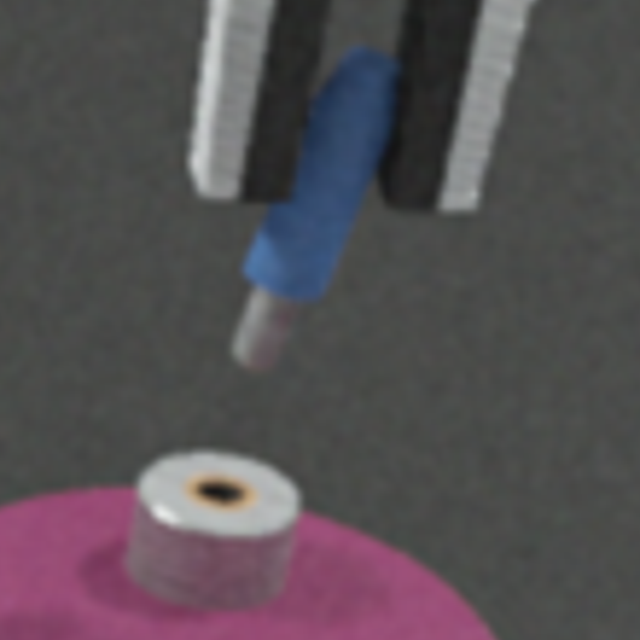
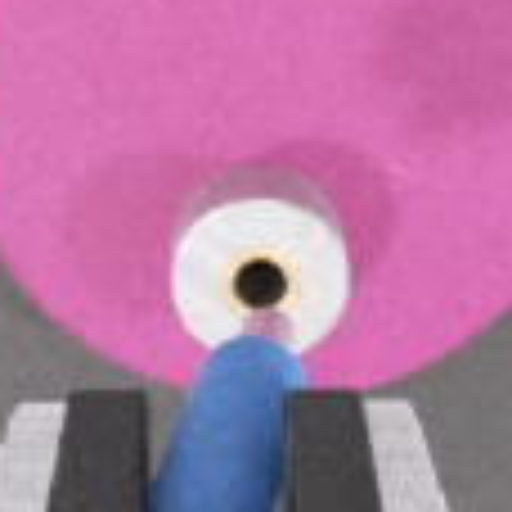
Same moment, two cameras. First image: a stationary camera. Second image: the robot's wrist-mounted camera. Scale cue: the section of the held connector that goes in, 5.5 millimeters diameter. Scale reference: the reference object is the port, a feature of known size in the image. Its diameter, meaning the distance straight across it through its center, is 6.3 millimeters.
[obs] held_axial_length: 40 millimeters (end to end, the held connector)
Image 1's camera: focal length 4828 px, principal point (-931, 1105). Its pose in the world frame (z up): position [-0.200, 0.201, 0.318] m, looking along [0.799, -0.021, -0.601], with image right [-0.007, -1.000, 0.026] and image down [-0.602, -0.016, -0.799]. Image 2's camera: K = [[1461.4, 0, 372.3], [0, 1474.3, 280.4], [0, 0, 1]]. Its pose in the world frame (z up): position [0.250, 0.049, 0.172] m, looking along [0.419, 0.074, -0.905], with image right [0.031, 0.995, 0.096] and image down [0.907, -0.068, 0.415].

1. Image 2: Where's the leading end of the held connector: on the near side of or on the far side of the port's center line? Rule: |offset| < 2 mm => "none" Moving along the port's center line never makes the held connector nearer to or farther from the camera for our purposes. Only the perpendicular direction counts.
Near side
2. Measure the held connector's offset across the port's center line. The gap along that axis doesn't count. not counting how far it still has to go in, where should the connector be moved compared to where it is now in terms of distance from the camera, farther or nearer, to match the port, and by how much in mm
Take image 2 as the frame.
farther, 5 mm
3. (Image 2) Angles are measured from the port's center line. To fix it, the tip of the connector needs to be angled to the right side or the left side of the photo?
It needs to be angled to the left side.
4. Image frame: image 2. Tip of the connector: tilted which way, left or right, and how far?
10.3° to the right
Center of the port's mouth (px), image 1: (220, 492)
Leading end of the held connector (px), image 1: (251, 360)
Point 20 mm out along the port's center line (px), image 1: (248, 346)
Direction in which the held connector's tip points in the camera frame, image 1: [-0.20, 0.78, 0.60]
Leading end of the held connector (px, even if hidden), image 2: (270, 329)
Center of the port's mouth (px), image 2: (260, 284)
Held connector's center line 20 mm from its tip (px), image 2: (234, 435)
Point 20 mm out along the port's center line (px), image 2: (265, 371)
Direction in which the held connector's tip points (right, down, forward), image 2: [0.08, -0.41, 0.91]
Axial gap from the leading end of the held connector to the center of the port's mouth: 21 mm
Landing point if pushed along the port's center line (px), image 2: (264, 244)
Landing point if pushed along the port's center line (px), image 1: (222, 511)
